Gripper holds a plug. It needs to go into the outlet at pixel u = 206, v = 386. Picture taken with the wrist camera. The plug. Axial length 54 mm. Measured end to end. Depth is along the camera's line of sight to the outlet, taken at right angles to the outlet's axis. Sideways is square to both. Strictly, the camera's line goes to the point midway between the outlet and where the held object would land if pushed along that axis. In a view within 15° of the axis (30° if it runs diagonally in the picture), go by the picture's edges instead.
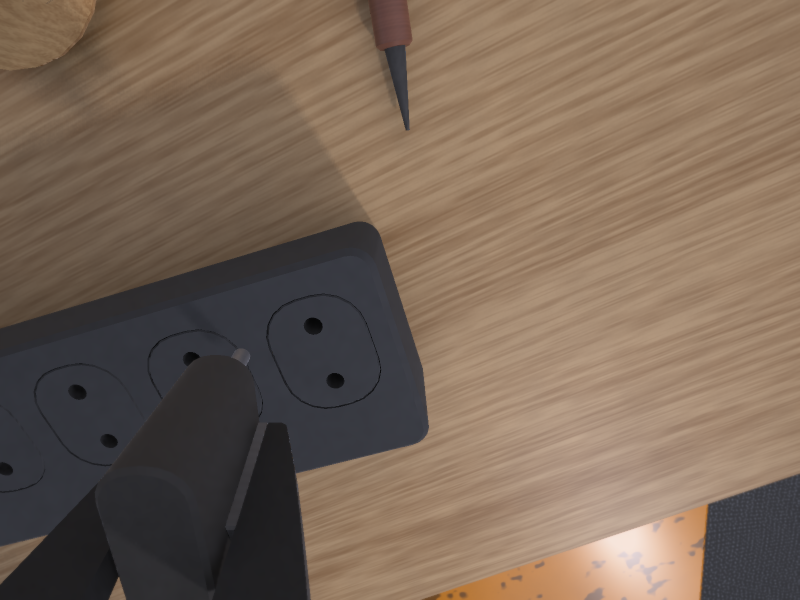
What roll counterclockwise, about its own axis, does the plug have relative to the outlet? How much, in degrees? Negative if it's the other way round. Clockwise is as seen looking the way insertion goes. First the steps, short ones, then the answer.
Across its leading end, its midline runs from (239, 385) to (254, 385)
Matched to the outlet, that would run from (239, 387) to (253, 383)
So it's rolled about 17° clockwise
Final answer: -17
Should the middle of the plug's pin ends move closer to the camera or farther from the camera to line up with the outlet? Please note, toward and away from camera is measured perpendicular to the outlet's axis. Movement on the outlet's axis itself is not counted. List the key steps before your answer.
Leading end at (246, 385), outlet at (206, 386)
Gap along the axis ≈ 13.2 mm
Pushed straight in, it lands at (260, 362)
Its miss has a component of 47.4 px closer to the camera
Scale that way ≈ 2.84 px/mm
Offset = 47.4 / 2.84 = 16.7 mm
Final answer: Farther
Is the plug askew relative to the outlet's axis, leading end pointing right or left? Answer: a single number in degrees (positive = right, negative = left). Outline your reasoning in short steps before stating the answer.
Leading end at (246, 385)
50 mm back along its center line: (167, 543)
If it were straight, that would be at (159, 542)
The difference has a component of 7.3 px right
At about 5.94 px/mm, that's 7.3 / 5.94 = 1.2 mm
Its tail end leans asin(1.2 / 50) = 1° that way, so its leading end points left
Final answer: -1
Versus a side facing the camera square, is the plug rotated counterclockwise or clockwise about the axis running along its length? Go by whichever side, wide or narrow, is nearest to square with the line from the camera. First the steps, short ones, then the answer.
Across its leading end, its midline runs from (239, 385) to (254, 385)
Square to the camera, that would run from (239, 382) to (254, 388)
So it's rolled about 29° counterclockwise
Final answer: Counterclockwise
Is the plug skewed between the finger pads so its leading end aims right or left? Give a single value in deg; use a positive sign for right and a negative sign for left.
-2
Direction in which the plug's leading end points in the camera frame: [-0.03, -0.37, 0.93]
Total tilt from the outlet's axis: 2°
